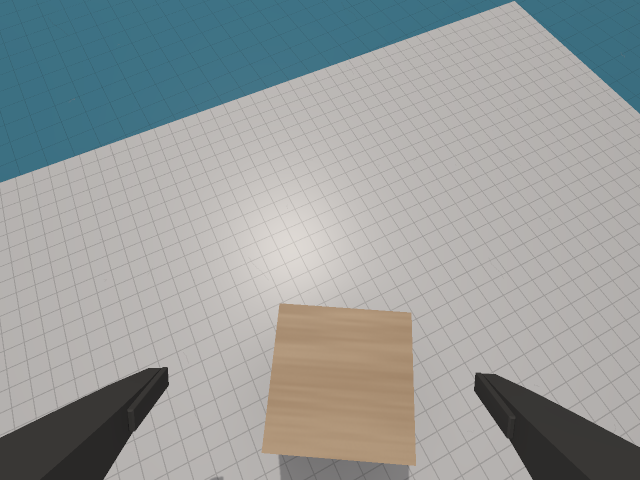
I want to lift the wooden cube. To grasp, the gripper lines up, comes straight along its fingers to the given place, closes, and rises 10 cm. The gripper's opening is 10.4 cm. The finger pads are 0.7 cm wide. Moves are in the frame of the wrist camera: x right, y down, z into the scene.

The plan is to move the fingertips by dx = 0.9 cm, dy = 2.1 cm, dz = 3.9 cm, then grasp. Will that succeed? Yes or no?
Yes

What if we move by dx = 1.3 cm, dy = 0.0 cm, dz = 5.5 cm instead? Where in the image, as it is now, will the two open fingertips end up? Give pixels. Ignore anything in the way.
[239, 335] and [454, 339]

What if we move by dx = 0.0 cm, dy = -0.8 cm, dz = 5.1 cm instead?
[211, 320] and [430, 323]

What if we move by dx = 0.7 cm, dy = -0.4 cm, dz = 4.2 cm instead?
[222, 334] and [452, 338]

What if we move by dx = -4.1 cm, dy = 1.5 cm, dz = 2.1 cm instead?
[86, 395] and [349, 399]
